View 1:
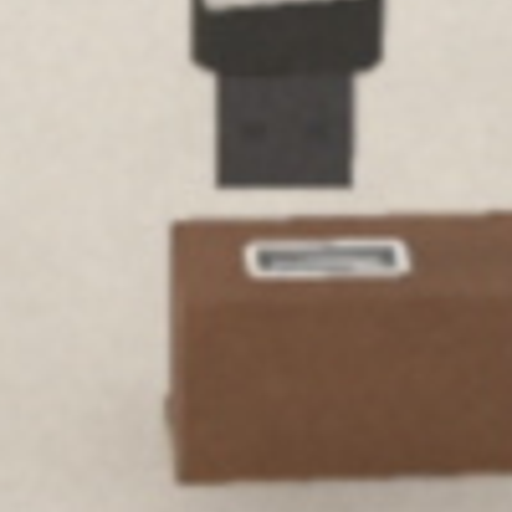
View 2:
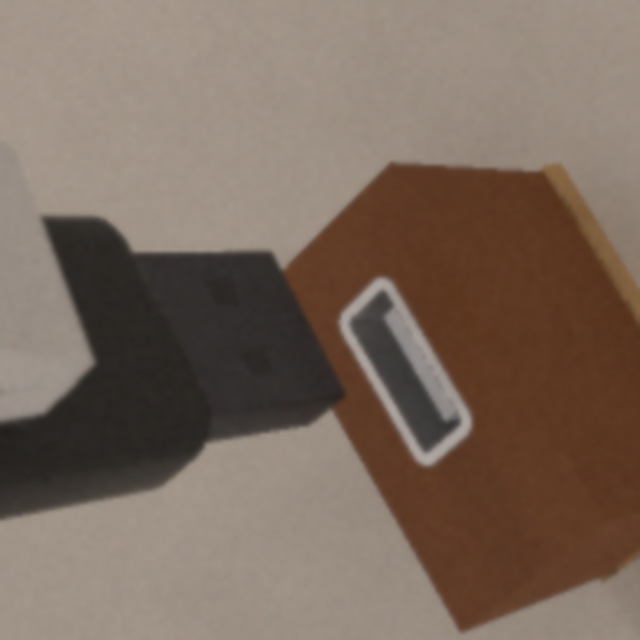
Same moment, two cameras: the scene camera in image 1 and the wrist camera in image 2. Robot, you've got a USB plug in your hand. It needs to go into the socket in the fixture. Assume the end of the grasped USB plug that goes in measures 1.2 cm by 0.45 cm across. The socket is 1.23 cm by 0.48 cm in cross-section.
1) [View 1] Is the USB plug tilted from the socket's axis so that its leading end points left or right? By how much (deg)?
0 degrees
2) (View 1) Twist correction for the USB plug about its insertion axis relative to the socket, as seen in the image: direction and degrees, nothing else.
counterclockwise 3°
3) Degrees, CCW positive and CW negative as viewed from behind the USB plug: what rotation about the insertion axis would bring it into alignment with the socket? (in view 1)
3°
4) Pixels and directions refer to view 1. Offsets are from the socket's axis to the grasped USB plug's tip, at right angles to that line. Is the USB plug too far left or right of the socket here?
left
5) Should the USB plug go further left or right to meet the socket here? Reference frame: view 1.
right
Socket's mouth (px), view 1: x=326, y=259
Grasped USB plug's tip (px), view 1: x=284, y=180
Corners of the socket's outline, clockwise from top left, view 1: x=254, y=248, x=394, y=245, x=399, y=269, x=258, y=273
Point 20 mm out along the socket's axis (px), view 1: x=331, y=51
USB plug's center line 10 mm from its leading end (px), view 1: x=286, y=76
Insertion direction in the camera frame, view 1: [-0.05, 0.92, 0.38]
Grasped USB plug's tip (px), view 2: x=292, y=337
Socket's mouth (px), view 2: x=404, y=371
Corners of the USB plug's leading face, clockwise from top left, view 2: x=236, y=282, x=273, y=248, x=350, y=395, x=311, y=426
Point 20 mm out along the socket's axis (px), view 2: x=157, y=404
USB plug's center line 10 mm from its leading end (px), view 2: x=160, y=349
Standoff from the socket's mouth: 7.8 mm
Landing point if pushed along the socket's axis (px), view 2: x=378, y=330
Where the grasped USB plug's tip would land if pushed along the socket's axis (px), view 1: x=282, y=260
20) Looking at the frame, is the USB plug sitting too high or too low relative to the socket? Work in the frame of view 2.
Too high
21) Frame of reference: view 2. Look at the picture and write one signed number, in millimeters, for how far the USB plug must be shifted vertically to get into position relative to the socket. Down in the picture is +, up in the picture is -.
+3.3 mm
